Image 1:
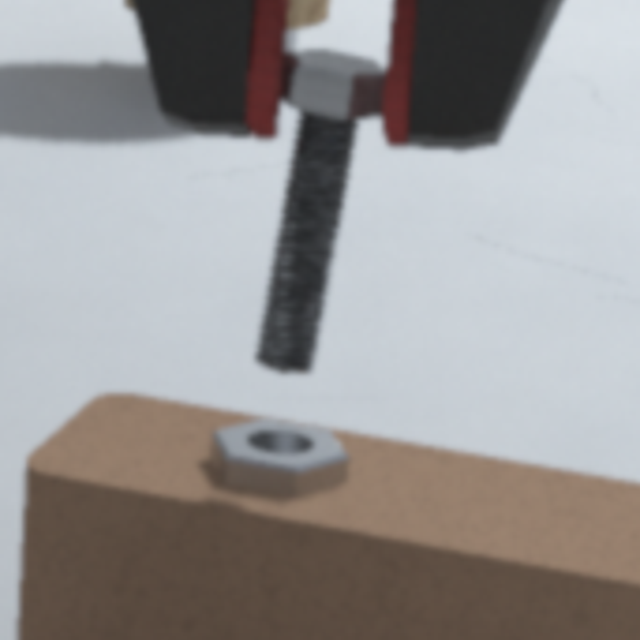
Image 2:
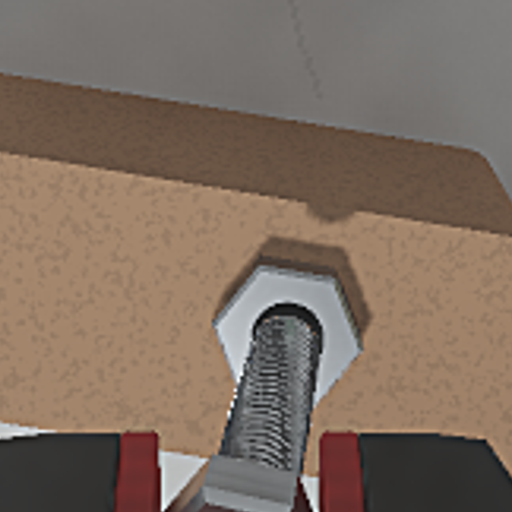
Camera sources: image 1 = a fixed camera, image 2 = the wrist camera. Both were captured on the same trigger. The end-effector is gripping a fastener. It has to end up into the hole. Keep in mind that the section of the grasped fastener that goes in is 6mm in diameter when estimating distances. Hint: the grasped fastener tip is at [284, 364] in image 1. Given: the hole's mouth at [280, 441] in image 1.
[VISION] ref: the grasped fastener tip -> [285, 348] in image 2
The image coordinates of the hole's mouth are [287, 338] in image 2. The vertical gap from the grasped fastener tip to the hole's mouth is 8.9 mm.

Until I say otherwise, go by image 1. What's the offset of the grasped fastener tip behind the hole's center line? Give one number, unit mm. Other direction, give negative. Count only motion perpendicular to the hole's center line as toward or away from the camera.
-3
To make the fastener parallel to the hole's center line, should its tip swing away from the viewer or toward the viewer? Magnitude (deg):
1 degree away
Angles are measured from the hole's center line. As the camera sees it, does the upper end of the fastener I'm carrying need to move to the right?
No
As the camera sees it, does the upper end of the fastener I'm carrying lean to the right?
Yes
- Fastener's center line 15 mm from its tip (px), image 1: [311, 214]
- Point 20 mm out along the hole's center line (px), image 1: [296, 244]
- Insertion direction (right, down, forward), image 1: [-0.06, 0.95, 0.31]
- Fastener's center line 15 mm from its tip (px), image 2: [264, 444]
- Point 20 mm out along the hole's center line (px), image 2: [285, 452]
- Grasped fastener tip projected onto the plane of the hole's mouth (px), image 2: [286, 306]
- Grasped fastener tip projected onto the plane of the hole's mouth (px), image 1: [277, 452]
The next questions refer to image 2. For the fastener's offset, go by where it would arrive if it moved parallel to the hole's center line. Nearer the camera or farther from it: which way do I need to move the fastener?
Farther from it.
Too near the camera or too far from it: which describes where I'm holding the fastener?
Too near the camera.
